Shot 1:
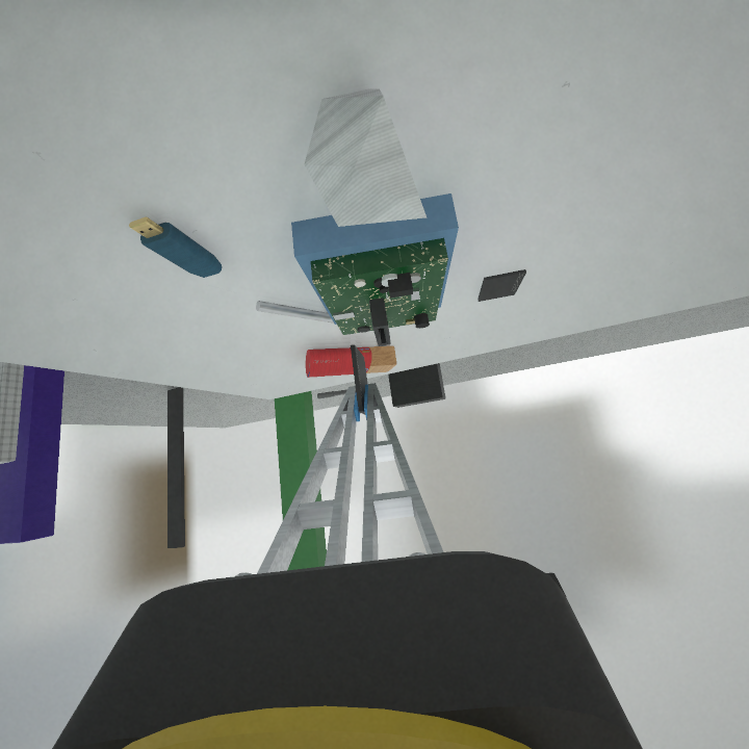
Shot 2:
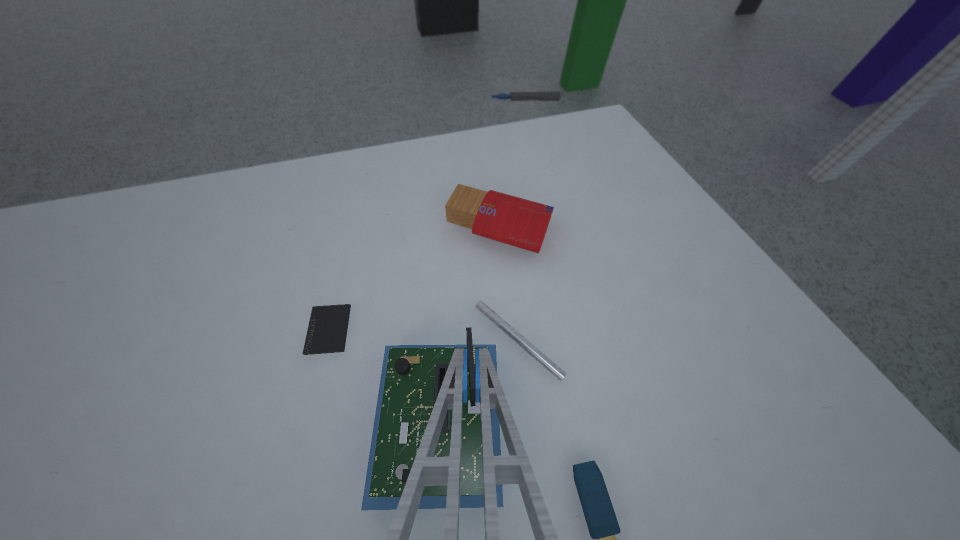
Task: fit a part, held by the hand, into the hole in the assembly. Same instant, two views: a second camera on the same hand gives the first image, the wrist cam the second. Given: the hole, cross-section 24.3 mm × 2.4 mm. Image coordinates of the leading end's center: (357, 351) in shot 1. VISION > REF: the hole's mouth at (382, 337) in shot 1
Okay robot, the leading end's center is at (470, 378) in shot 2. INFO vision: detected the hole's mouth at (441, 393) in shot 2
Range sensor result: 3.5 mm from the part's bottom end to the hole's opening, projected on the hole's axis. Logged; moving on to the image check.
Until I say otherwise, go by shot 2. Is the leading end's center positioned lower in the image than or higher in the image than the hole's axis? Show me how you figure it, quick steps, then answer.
Leading end at (470, 378), hole at (441, 393)
Gap along the axis ≈ 3.5 mm
Pushed straight in, it lands at (470, 380)
Its miss has a component of 13.3 px toward the top of the picture
Scale that way ≈ 2.22 px/mm
Offset = 13.3 / 2.22 = 6.0 mm
Final answer: Higher

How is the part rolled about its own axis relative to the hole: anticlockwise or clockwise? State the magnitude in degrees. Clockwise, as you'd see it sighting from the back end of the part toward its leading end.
Anticlockwise, 4°

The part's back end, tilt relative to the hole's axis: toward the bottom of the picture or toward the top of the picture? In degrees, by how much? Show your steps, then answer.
Leading end at (470, 378)
30 mm back along its center line: (470, 358)
If it were straight, that would be at (470, 358)
The difference has a component of 0.0 px toward the bottom of the picture
At about 2.56 px/mm, that's 0.0 / 2.56 = 0.0 mm
Its back end leans asin(0.0 / 30) = 0° that way
Final answer: 0°

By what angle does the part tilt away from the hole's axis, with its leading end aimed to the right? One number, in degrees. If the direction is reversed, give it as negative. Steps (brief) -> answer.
Leading end at (470, 378)
30 mm back along its center line: (470, 358)
If it were straight, that would be at (470, 358)
The difference has a component of 0.0 px to the right
At about 2.59 px/mm, that's 0.0 / 2.59 = 0.0 mm
Its back end leans asin(0.0 / 30) = 0° that way
Final answer: 0
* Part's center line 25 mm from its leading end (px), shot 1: (363, 400)
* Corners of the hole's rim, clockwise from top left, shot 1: (378, 329), (383, 328), (386, 344), (382, 344)
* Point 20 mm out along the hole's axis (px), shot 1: (388, 376)
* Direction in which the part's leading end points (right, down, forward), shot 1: [-0.13, -0.97, 0.22]
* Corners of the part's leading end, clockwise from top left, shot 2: (467, 353), (471, 353), (475, 406), (470, 406)
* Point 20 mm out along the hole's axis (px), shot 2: (437, 382)
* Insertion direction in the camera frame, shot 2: [-0.02, 0.55, 0.84]
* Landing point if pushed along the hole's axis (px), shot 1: (356, 344)
